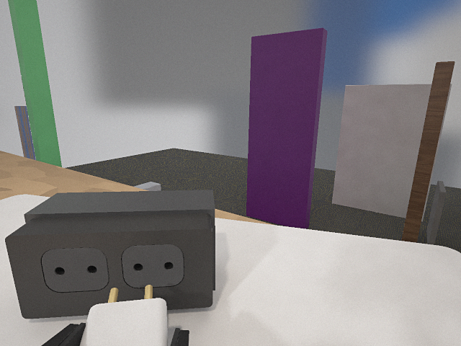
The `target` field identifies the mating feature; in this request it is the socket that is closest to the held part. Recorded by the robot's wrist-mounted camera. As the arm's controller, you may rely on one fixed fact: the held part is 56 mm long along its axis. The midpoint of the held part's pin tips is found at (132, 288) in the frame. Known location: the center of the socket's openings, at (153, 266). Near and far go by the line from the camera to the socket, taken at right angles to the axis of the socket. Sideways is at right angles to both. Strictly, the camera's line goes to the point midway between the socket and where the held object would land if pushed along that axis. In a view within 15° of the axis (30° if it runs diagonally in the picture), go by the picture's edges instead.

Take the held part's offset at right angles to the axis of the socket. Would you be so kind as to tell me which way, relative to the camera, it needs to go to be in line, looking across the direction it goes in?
Toward the camera
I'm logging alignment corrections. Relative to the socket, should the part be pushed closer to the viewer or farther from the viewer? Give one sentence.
It should be pushed closer to the viewer.
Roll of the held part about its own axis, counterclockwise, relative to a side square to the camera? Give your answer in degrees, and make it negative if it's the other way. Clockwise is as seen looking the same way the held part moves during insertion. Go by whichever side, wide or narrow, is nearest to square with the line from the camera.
6
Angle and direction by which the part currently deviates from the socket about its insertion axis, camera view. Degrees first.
4° clockwise
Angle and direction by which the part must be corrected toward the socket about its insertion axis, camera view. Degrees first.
4° counterclockwise
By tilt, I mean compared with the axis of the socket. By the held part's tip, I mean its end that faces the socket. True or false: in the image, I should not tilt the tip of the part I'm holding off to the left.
True
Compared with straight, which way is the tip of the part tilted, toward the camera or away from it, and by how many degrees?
Toward the camera, 3°
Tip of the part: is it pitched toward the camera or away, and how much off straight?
Toward, 3°
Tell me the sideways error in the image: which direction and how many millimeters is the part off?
Left, 8.2 mm
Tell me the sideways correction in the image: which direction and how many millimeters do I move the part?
Right, 8.2 mm
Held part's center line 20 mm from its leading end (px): (128, 316)
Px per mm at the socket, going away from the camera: 1.4
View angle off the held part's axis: 43°
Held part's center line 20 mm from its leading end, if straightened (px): (122, 313)
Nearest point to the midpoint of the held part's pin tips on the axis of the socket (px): (149, 281)
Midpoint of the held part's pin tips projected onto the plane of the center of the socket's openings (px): (137, 273)
